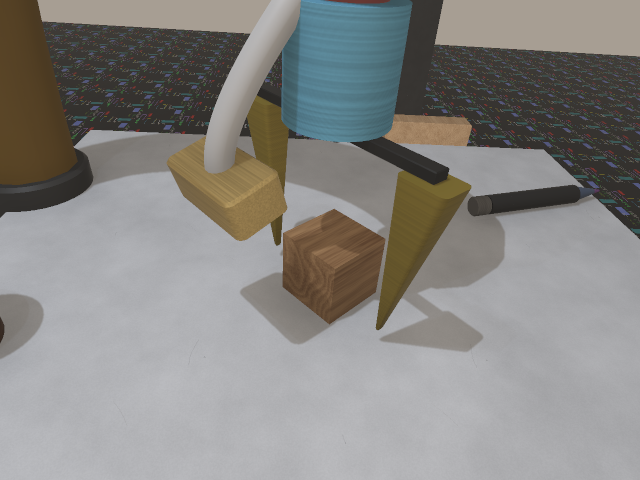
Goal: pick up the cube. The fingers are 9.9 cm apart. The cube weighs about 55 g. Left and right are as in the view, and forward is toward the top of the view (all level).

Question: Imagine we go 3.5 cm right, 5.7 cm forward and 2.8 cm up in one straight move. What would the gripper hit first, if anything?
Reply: Nothing
